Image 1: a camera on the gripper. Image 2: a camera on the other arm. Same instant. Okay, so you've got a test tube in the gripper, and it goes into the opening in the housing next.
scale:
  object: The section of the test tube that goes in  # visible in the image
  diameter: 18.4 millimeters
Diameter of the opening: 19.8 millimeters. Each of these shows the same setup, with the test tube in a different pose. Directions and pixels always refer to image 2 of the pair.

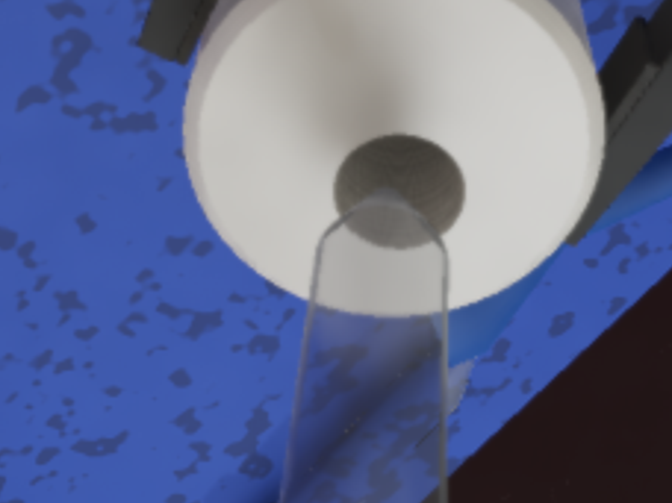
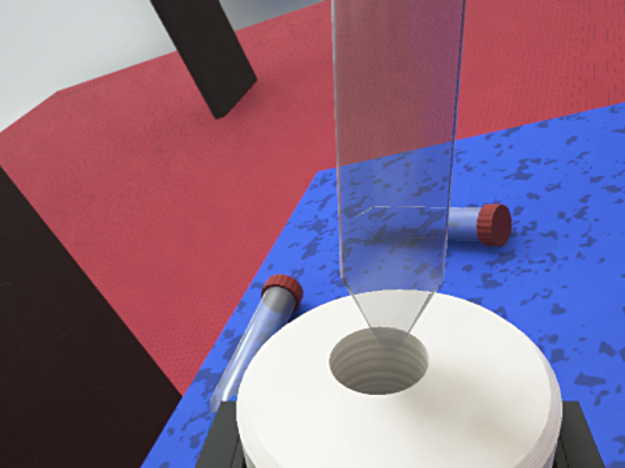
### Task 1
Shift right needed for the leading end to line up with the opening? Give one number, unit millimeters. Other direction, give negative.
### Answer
-2.3
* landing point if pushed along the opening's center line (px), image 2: (391, 360)

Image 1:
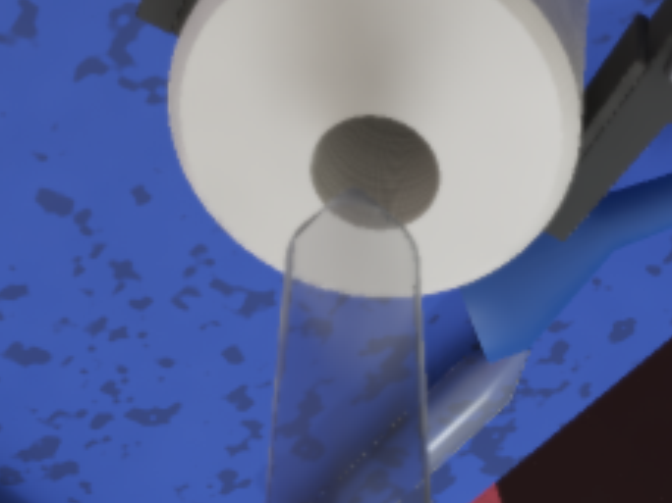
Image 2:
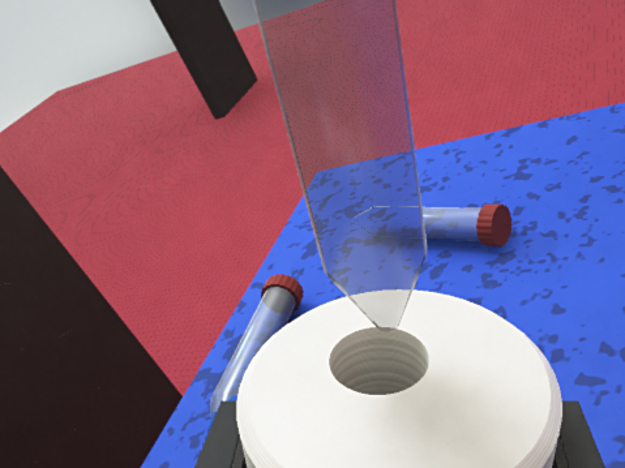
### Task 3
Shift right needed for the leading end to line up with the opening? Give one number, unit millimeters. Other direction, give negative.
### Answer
-1.9
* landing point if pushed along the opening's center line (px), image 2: (388, 357)

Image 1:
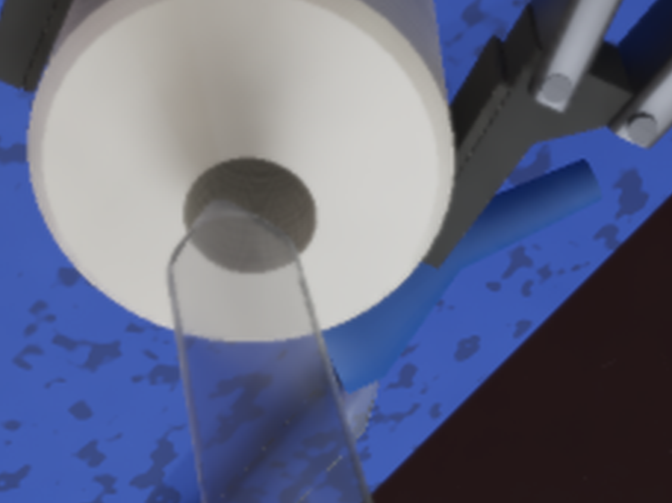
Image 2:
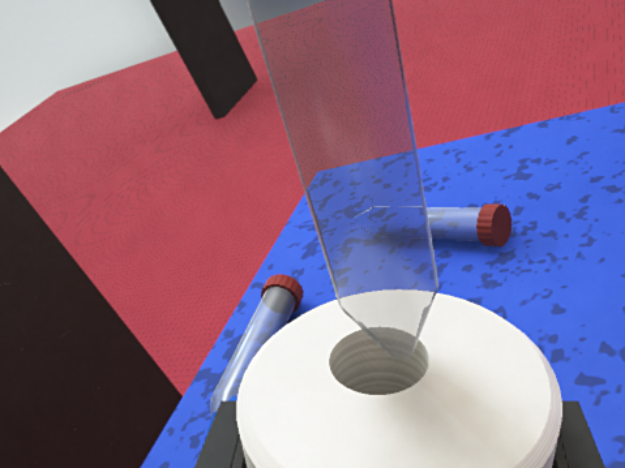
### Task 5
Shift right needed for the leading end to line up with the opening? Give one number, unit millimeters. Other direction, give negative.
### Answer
-4.6
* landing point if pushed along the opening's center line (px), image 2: (402, 357)

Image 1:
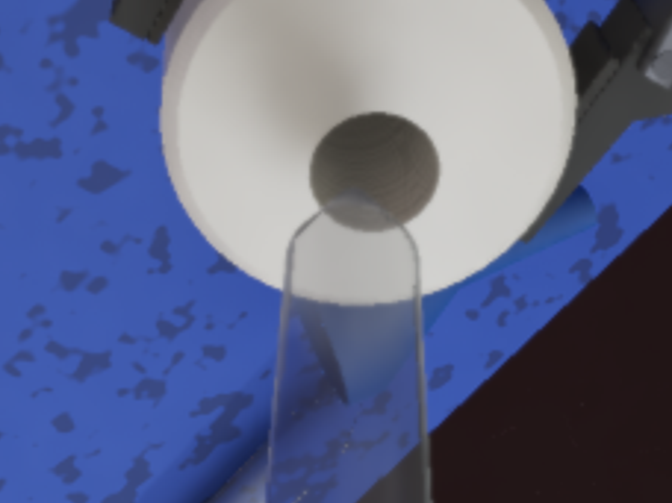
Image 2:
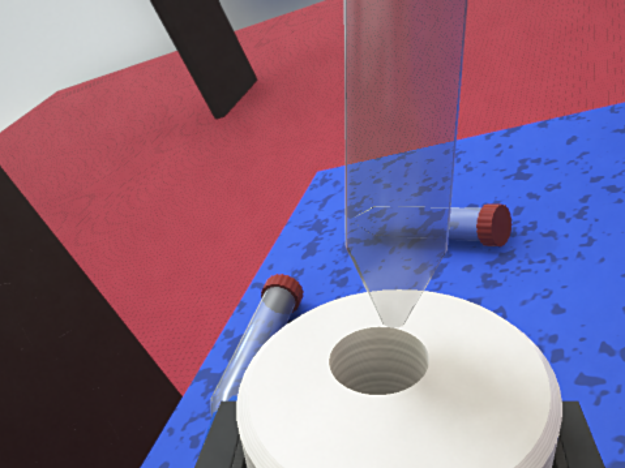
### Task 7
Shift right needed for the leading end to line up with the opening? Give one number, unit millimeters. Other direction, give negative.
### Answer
-3.0
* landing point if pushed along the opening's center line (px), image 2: (393, 350)

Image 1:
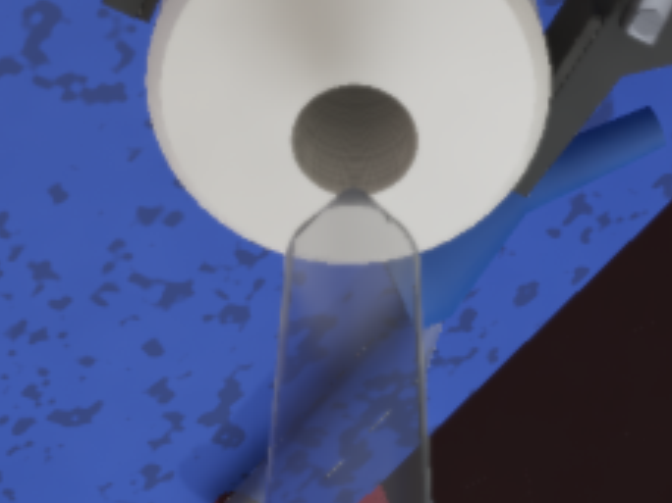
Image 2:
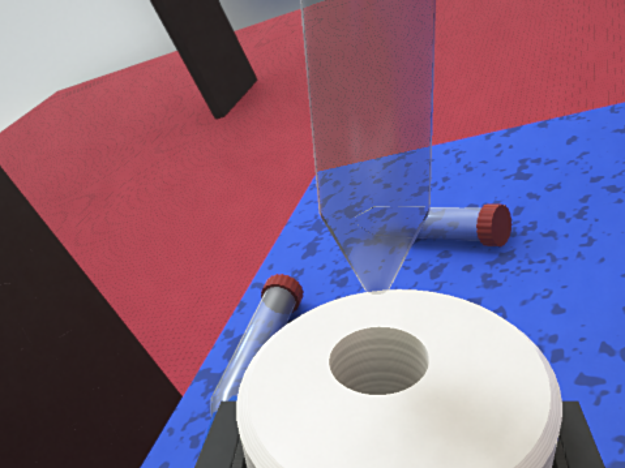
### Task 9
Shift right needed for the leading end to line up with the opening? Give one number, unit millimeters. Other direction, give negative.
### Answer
0.0
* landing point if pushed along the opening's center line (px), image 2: (379, 359)

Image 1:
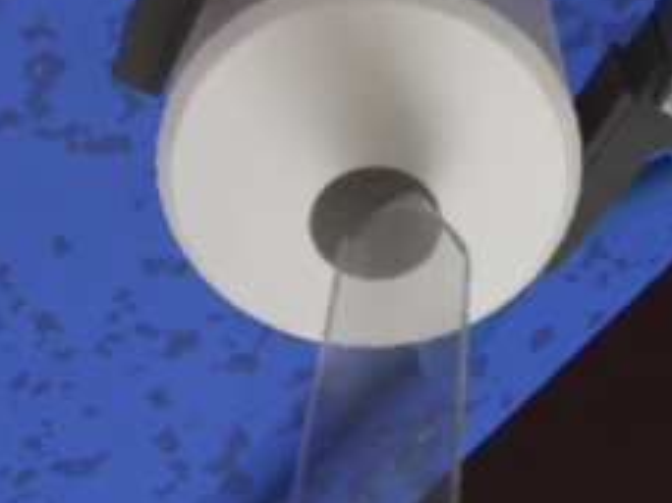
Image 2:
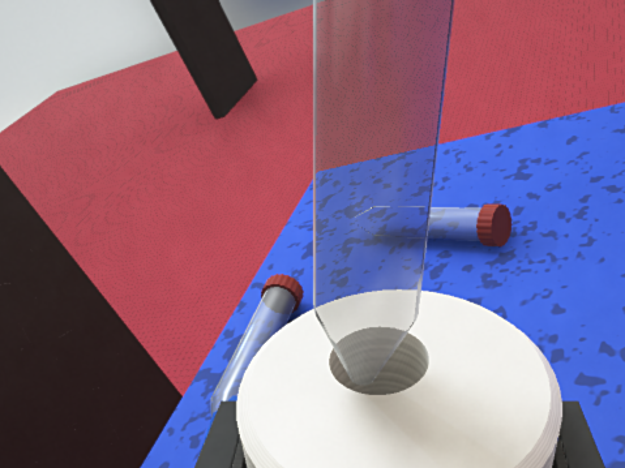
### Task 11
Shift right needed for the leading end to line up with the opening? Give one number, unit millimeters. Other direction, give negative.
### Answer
3.4
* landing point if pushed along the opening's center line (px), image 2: (362, 379)
